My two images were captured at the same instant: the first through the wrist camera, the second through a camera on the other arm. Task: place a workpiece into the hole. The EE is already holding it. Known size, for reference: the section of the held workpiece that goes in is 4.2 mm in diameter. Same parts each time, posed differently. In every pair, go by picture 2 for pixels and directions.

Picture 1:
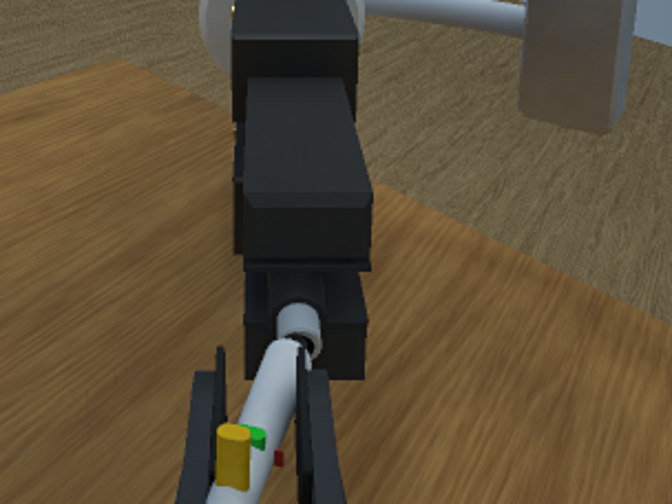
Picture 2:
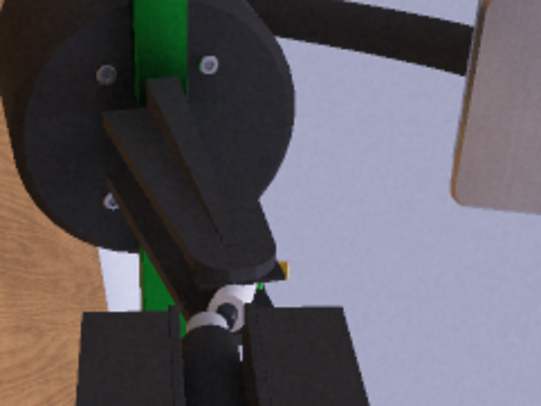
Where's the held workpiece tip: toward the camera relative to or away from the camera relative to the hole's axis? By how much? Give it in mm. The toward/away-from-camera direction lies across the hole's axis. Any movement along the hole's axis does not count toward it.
Away, 1.3 mm
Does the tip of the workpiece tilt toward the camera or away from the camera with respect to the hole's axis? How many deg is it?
Toward, 16.8°
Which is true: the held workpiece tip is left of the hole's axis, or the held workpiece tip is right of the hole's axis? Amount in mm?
Right, 3.0 mm

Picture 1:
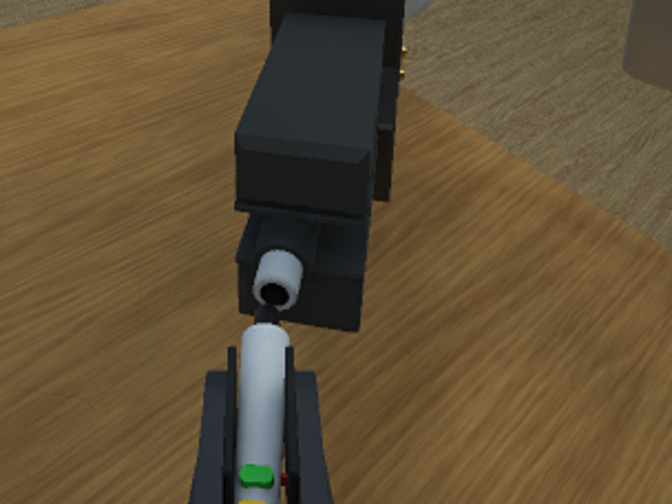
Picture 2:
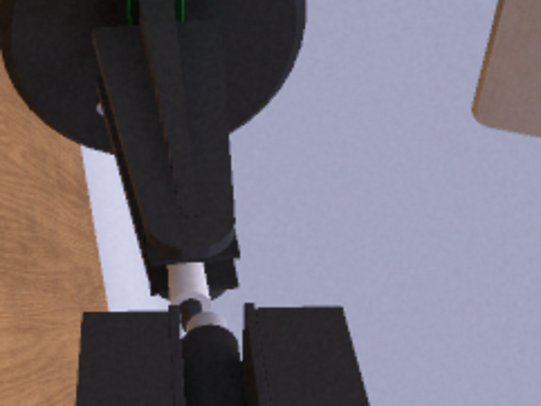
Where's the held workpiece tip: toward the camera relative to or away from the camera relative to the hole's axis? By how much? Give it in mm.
Away, 0.7 mm
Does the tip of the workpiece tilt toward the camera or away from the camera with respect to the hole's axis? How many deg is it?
Away, 8.9°
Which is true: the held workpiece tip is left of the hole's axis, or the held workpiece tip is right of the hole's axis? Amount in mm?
Left, 2.4 mm
